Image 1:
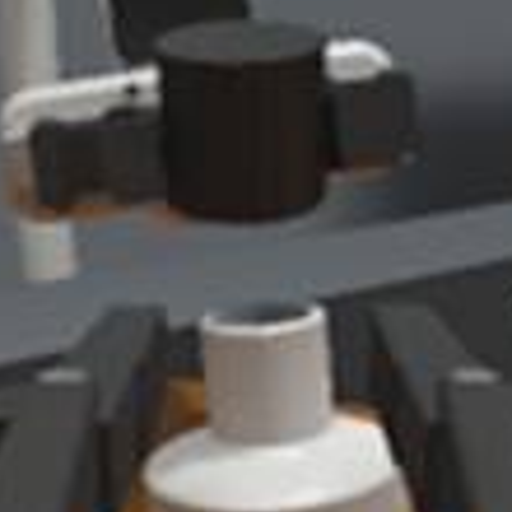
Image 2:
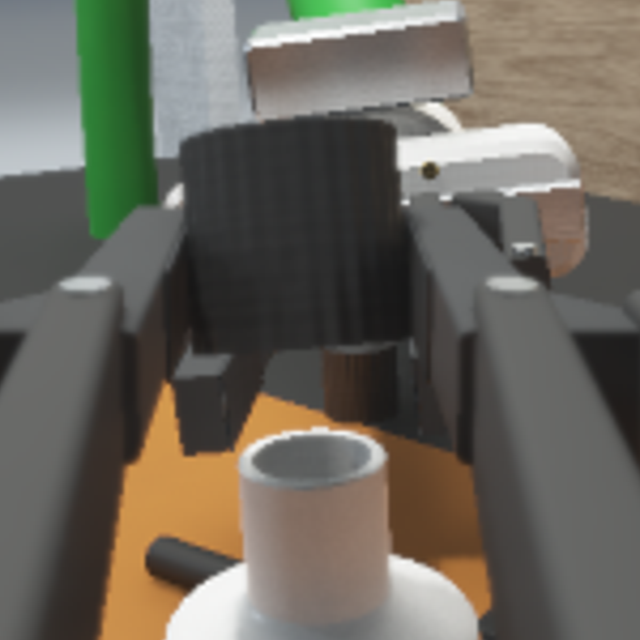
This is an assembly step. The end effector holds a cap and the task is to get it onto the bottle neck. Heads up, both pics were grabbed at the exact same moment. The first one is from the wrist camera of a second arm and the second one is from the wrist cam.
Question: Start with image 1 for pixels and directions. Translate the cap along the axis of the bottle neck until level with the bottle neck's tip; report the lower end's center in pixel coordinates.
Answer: (254, 302)
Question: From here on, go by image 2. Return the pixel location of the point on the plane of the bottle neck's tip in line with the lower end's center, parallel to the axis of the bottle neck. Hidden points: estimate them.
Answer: (312, 489)
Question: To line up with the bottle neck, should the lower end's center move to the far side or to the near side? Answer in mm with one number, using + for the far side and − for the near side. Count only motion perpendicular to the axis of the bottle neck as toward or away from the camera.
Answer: 10.7
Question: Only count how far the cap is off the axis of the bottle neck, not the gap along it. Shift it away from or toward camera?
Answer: Away
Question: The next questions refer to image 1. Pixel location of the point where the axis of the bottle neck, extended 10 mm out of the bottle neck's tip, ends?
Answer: (256, 253)
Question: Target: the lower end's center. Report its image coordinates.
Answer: (245, 193)
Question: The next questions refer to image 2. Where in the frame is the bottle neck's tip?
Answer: (311, 455)
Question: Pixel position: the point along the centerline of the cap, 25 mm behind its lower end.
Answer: (288, 146)
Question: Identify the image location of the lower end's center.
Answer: (304, 346)
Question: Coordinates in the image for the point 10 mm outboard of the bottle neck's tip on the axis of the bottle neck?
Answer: (307, 384)
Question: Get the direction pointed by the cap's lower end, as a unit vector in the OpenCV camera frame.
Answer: [0.08, 0.99, -0.13]
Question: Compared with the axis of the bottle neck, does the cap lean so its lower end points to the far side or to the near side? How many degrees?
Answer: near side, 16°
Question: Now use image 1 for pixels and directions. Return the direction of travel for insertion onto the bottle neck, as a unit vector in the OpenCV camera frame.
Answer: [0.08, 0.98, 0.18]
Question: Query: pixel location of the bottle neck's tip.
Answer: (262, 315)
